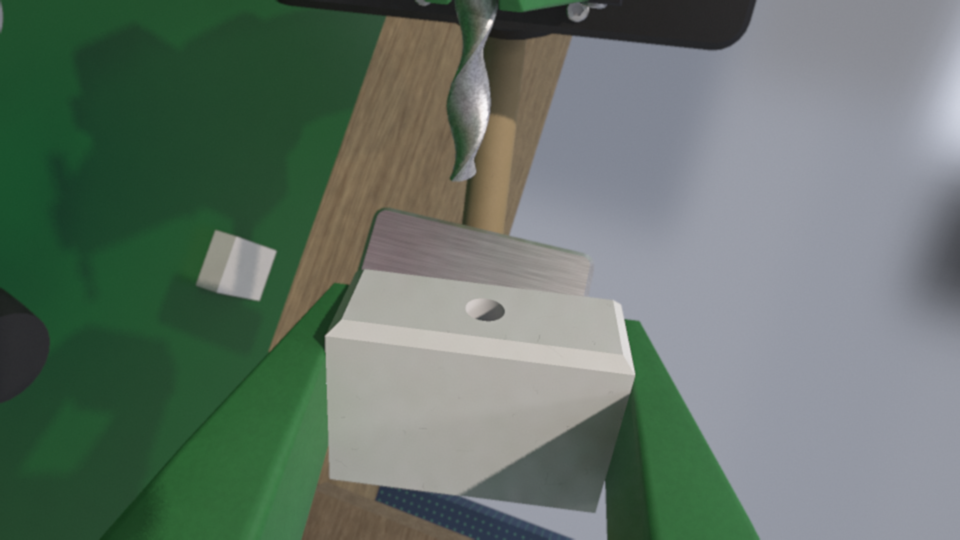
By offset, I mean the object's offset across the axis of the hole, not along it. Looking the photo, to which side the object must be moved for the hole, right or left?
Right
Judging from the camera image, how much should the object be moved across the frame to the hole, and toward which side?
5 mm toward the right
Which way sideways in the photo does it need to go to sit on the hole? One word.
right
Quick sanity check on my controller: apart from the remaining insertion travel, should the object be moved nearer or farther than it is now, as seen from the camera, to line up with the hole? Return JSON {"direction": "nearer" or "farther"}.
{"direction": "farther"}
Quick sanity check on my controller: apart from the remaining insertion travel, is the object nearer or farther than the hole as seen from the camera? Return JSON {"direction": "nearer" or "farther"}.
{"direction": "nearer"}
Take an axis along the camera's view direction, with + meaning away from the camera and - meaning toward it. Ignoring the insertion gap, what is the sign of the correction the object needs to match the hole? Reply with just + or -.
+
